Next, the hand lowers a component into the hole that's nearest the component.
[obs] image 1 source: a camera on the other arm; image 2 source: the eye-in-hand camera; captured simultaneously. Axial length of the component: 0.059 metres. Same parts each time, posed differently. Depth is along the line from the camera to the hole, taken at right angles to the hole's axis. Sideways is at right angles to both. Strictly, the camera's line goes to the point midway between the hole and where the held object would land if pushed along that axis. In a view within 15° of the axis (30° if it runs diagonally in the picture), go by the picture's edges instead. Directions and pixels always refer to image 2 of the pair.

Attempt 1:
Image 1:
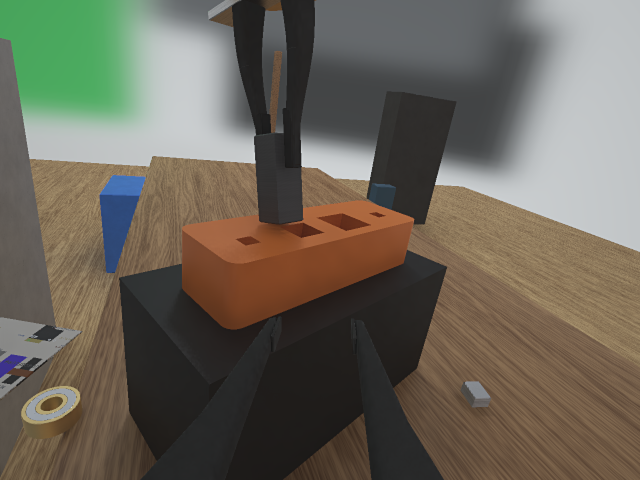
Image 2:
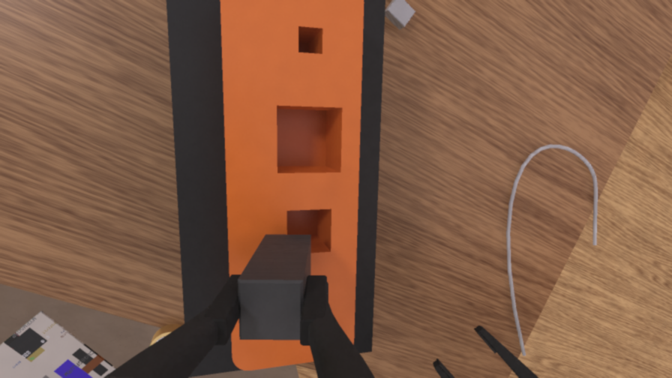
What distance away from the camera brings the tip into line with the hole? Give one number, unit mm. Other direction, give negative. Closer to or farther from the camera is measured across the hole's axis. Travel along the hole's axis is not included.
-4.1
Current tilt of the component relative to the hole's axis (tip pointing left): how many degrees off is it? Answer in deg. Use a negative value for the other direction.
-12.0
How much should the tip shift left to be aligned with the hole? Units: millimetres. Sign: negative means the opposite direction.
-14.8
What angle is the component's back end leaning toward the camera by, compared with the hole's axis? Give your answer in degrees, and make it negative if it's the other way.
7.0
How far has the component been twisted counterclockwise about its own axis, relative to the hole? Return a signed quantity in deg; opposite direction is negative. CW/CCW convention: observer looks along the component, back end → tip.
0.0
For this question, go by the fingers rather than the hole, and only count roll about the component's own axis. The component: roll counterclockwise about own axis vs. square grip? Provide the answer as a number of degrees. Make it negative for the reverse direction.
0.0
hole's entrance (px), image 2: (309, 231)

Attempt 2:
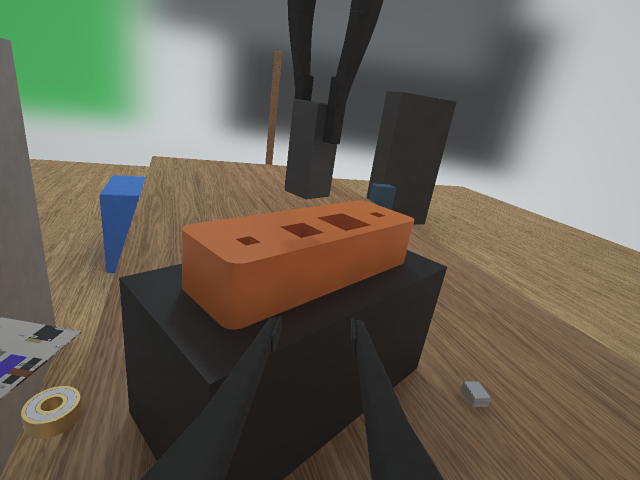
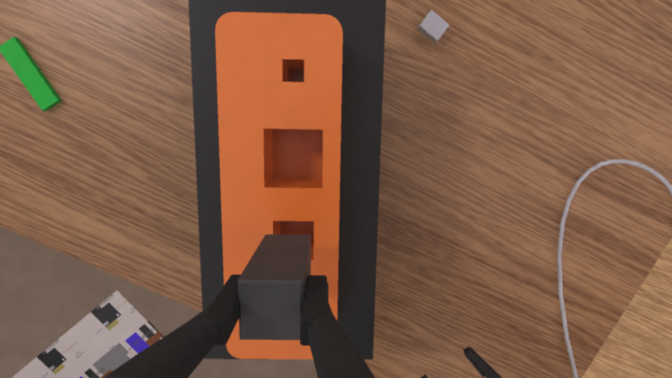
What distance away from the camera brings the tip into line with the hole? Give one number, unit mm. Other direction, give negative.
0.0
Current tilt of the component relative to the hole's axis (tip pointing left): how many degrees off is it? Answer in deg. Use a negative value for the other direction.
0.0
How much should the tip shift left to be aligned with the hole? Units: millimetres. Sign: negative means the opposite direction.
0.0
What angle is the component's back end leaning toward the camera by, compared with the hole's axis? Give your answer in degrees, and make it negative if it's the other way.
0.0
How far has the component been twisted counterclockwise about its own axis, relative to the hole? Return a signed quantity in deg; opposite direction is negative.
0.0
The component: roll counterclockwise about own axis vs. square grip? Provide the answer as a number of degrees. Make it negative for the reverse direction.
0.0
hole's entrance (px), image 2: (293, 240)

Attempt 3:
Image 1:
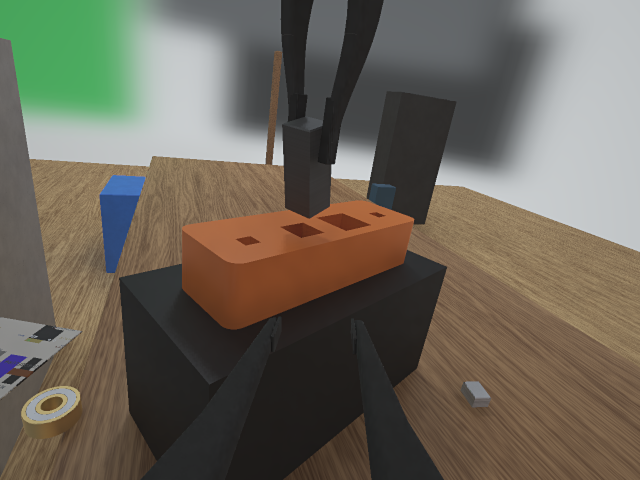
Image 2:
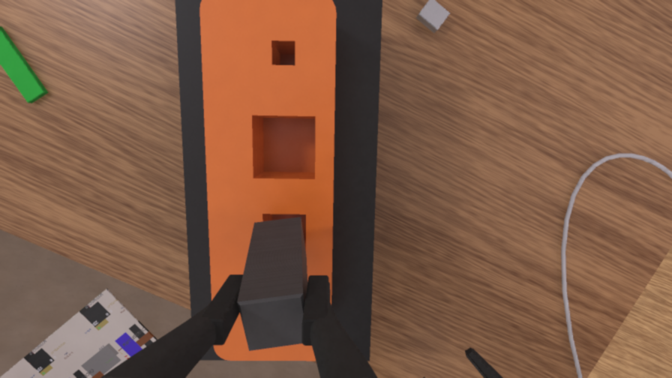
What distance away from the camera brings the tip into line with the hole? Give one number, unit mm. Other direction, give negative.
2.3
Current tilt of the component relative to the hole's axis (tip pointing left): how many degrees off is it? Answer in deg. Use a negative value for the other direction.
9.7
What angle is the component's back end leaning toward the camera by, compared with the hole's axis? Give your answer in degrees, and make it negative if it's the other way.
-11.1
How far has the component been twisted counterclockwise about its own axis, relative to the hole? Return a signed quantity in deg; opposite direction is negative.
6.8
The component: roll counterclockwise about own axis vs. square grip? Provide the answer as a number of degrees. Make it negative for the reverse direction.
6.2
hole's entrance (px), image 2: (284, 235)

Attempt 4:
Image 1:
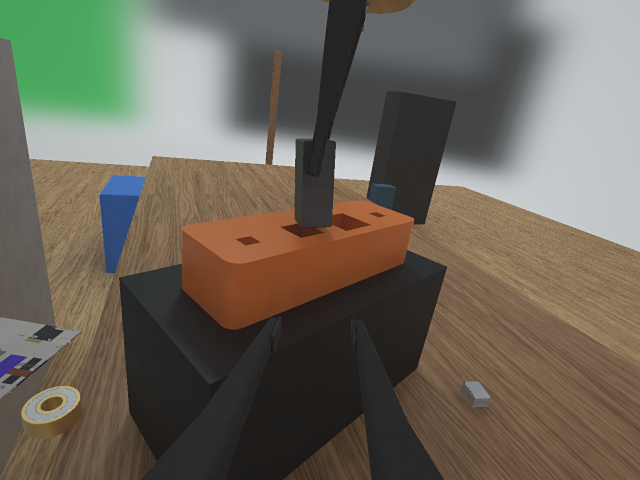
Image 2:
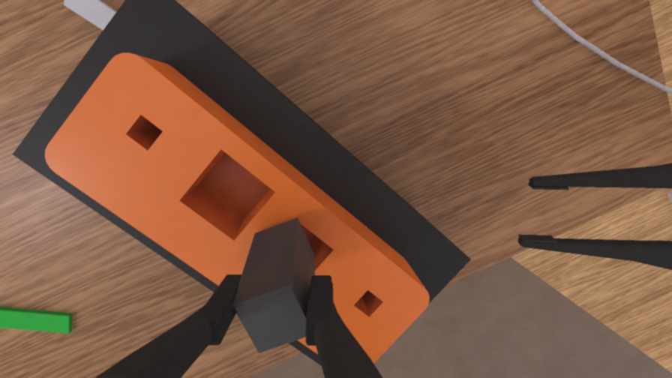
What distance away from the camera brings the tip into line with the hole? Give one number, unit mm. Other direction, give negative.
6.0
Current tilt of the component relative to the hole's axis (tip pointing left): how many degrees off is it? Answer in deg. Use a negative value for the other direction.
-1.6
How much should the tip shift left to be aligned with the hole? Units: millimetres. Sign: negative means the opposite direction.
-8.3
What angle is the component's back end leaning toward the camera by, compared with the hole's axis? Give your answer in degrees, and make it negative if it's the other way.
-6.0
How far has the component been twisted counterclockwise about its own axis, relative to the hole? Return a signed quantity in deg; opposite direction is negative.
-28.2
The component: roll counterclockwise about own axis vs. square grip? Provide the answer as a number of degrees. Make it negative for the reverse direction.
21.3
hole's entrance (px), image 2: (302, 252)

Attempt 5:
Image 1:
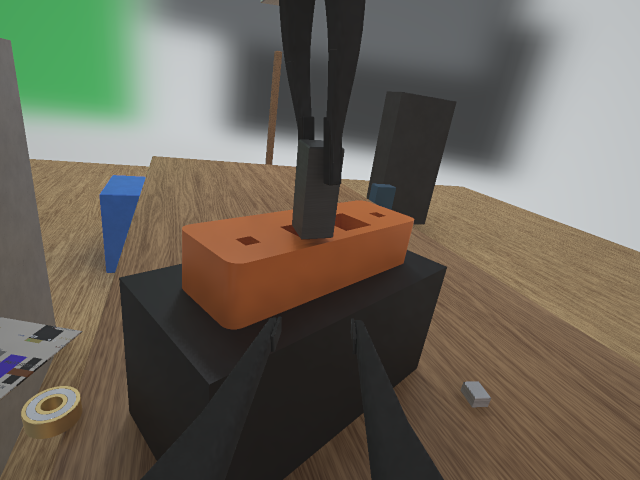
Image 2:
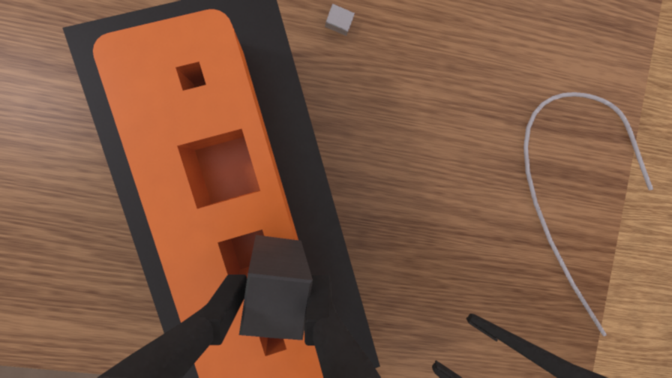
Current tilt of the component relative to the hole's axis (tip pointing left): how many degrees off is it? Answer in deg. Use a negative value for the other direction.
3.0
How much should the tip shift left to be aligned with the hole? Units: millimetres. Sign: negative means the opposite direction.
14.2
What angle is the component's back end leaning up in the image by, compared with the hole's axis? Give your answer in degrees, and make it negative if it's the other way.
-4.0
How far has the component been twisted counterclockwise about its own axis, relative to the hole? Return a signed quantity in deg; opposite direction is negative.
-24.9
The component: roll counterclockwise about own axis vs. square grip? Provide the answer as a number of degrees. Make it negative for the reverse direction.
-8.8
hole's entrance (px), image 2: (246, 257)
